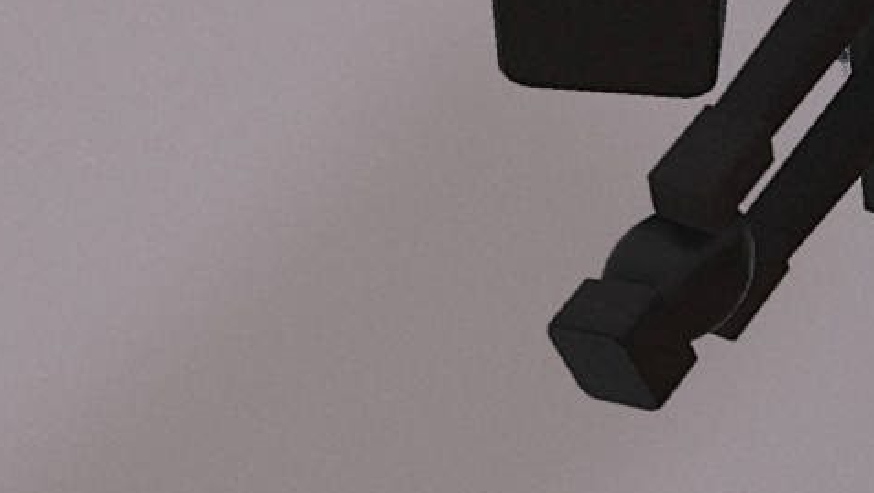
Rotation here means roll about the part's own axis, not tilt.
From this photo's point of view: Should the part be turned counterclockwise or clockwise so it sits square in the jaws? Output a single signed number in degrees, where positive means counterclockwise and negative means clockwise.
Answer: -20
